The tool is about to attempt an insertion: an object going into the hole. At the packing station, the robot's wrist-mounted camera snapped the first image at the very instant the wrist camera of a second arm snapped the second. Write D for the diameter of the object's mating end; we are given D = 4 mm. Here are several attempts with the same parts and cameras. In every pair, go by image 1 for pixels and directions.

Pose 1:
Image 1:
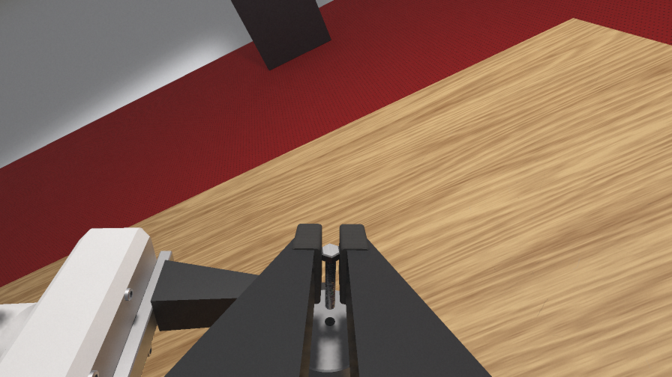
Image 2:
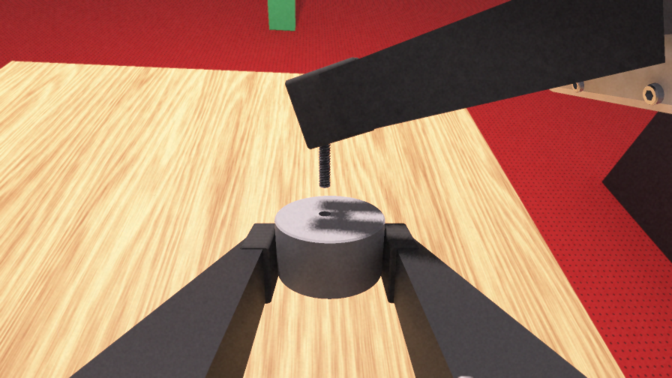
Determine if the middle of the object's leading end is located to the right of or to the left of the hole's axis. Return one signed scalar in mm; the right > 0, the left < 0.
0.0
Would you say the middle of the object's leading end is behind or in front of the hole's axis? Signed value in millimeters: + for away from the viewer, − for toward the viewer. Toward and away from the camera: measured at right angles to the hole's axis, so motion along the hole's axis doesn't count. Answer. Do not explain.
0.0
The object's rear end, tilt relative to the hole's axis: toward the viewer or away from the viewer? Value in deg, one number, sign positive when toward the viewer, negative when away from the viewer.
0.0
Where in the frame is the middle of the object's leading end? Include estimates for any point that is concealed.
(330, 305)
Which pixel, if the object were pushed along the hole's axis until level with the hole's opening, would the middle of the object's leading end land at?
(329, 321)

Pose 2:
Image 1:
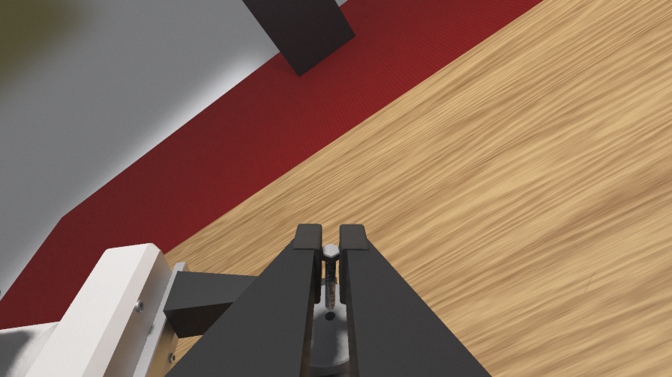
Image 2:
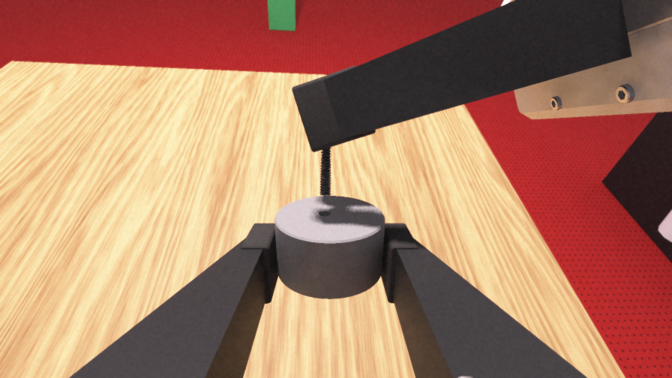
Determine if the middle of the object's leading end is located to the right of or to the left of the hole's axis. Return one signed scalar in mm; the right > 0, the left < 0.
+1.1
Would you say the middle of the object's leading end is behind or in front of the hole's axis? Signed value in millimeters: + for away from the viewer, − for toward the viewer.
-0.3
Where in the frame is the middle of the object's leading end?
(330, 305)
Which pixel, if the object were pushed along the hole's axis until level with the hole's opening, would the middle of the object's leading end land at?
(332, 315)

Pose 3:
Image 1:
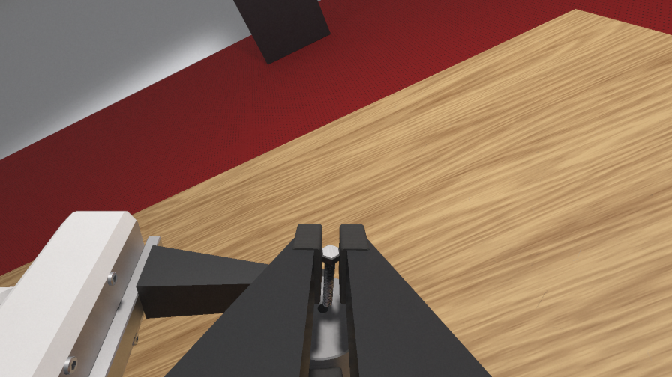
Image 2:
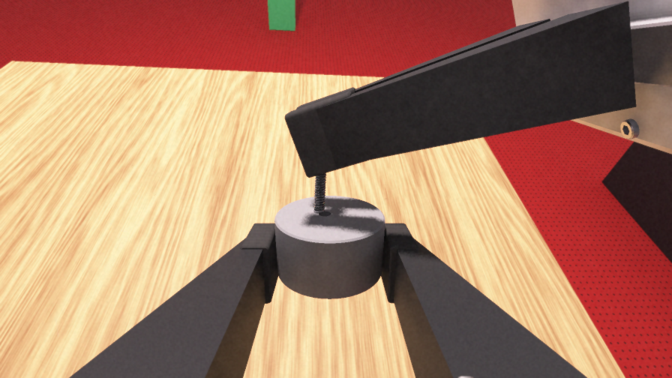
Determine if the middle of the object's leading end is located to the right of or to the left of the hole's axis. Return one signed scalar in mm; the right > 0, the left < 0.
+1.7
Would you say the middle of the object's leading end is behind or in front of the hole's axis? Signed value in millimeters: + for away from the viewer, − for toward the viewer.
+2.2
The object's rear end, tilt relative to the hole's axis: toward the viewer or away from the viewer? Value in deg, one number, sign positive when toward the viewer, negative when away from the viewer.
+2.7
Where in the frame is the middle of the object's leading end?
(327, 303)
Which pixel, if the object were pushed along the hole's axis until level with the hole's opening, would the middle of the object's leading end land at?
(327, 303)

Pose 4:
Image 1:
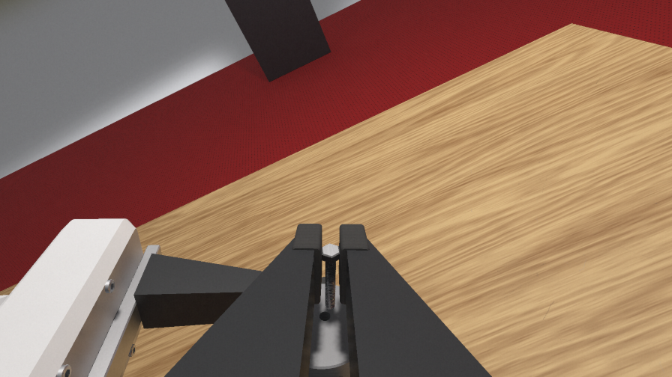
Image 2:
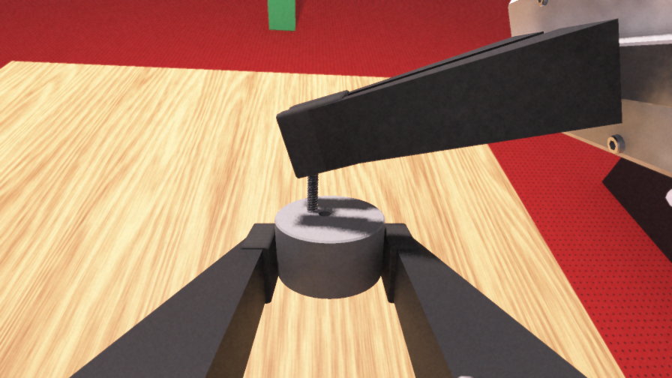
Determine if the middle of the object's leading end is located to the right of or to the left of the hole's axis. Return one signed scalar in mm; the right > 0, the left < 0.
+2.0
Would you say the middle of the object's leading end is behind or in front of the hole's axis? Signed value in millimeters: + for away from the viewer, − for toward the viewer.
+4.7
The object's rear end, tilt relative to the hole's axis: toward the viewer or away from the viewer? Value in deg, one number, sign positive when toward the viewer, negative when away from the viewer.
+1.9
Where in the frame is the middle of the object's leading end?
(330, 305)
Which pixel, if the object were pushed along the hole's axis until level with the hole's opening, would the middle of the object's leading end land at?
(330, 306)

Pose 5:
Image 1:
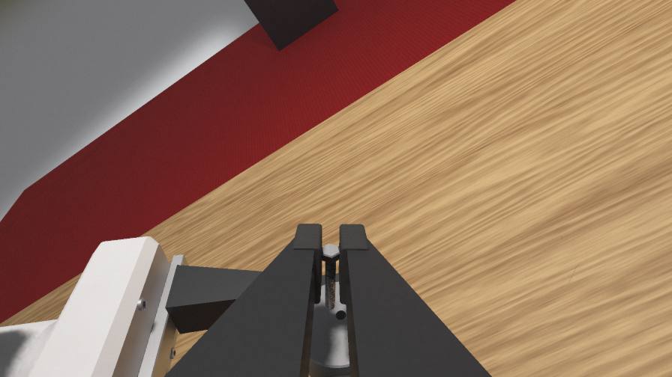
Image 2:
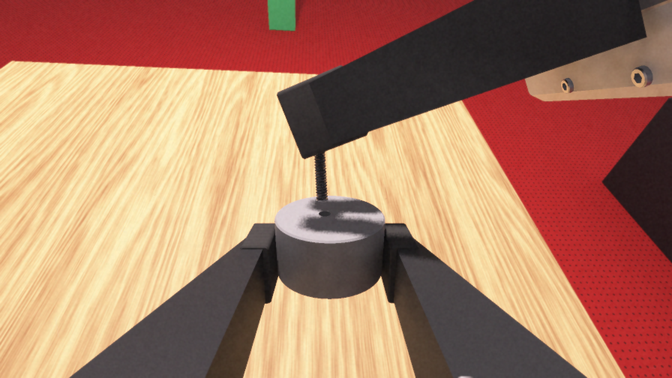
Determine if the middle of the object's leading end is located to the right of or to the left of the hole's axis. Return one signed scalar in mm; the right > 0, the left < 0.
-3.5
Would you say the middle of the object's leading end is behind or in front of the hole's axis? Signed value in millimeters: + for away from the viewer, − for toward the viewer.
+0.9
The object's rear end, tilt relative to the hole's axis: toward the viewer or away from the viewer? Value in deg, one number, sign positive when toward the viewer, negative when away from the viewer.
-2.8
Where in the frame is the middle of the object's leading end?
(330, 305)
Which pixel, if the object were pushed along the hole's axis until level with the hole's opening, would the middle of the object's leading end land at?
(332, 315)

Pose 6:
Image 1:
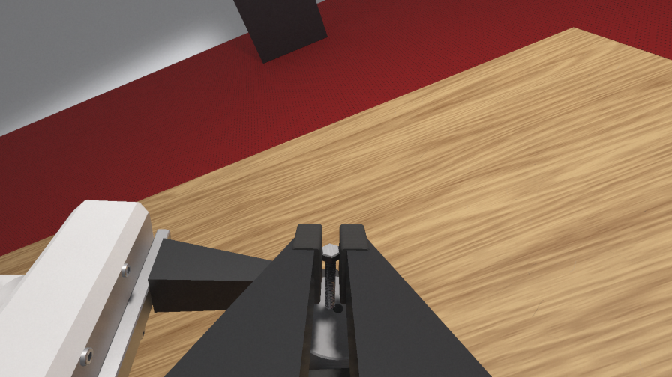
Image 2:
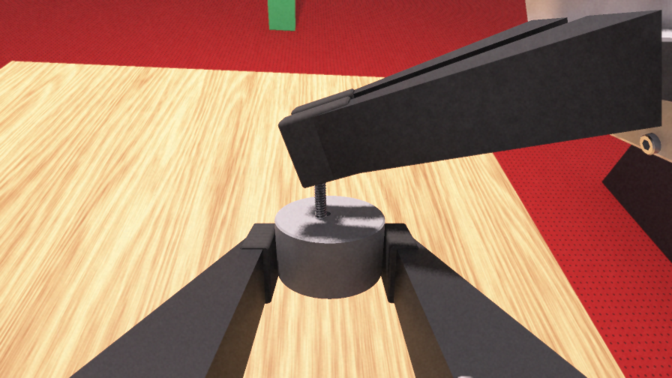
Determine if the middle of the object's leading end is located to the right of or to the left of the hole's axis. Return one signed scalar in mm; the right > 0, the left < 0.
-3.2
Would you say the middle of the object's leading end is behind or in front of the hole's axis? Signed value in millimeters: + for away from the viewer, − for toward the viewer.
+0.5
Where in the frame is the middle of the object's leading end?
(330, 305)
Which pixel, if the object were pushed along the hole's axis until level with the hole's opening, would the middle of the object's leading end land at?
(330, 306)
